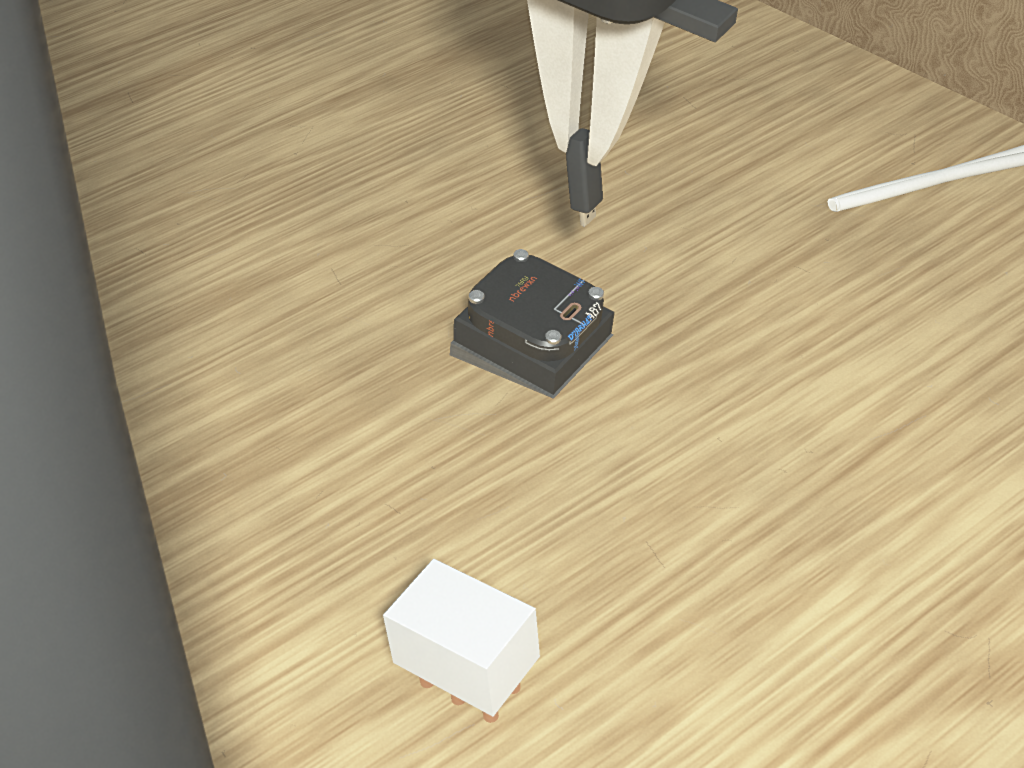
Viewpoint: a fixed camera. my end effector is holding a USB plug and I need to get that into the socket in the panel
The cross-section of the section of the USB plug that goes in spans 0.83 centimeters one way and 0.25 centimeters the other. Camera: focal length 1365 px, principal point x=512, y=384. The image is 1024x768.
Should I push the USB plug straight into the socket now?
No. Swing the USB plug's tail end 10° right and 6° toward the camera, pivoting on its tip. Shift the USB plug 2.4 mm left and 5.1 mm toward the camera. Then slide it straight in.
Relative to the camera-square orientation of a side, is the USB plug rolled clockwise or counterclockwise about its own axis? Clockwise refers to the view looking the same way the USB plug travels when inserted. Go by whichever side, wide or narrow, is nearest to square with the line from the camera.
clockwise
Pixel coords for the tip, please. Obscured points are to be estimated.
x=588, y=220
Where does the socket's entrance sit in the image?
x=570, y=311
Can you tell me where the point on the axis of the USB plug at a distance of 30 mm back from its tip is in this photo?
x=582, y=147
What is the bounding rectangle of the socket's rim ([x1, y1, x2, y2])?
[562, 304, 578, 318]
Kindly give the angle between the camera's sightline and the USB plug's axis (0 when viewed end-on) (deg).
56°
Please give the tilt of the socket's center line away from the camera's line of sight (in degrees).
46°
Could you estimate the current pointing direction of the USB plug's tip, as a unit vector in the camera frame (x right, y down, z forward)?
[0.10, 0.76, 0.65]
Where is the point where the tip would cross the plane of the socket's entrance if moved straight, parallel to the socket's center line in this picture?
x=578, y=303
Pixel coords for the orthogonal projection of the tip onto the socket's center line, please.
x=580, y=228
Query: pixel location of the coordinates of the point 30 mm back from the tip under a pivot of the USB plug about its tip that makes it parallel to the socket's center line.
x=596, y=153
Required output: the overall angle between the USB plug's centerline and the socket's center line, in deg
11°
